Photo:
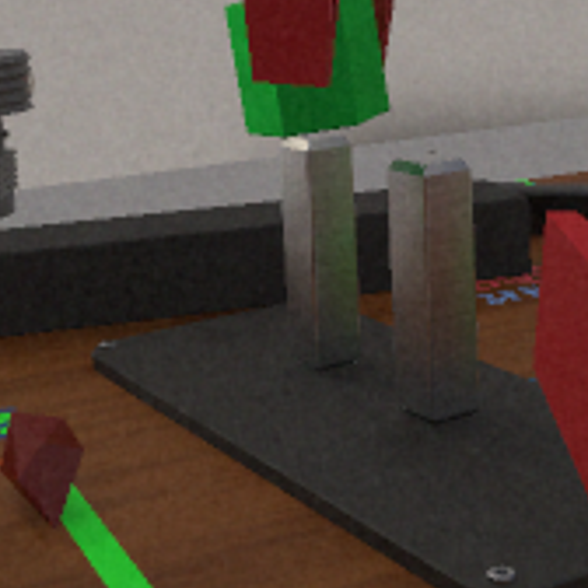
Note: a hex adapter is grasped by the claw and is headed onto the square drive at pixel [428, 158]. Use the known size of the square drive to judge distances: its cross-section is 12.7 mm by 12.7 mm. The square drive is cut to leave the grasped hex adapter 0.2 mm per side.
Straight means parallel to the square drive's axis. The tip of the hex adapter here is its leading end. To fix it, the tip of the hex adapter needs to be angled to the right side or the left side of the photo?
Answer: It needs to be angled to the left side.
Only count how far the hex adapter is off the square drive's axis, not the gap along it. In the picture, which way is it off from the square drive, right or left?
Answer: left
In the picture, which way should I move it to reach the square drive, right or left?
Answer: right
